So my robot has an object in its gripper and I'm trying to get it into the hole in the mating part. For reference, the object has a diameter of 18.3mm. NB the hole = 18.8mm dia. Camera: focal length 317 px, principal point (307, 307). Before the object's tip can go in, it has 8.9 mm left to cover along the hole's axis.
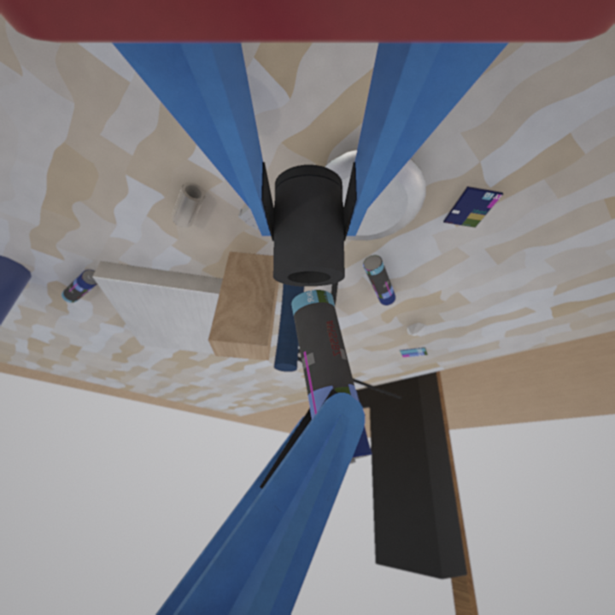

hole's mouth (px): (308, 277)
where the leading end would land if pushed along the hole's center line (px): (311, 280)
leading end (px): (311, 300)
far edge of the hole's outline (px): (309, 283)
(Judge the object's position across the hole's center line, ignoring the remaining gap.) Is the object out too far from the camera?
Yes
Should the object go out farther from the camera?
No
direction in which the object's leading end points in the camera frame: [-0.18, -0.86, 0.48]
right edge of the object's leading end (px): (332, 297)
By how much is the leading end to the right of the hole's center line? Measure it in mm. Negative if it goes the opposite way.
1.2
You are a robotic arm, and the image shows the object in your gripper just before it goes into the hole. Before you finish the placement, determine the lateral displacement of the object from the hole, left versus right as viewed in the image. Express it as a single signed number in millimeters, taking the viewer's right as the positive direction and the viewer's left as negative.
+1.2 mm
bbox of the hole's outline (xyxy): [287, 271, 330, 283]
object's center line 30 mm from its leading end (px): (325, 364)
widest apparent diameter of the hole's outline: 43 px
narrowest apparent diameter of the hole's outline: 12 px
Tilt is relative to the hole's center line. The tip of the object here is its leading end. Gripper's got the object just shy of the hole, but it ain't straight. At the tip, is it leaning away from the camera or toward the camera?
Away
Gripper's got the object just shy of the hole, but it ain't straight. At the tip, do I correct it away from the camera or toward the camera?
Toward
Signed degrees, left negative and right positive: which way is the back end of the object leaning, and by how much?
+10°
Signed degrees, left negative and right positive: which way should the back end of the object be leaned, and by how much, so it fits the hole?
-10°
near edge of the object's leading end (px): (310, 289)
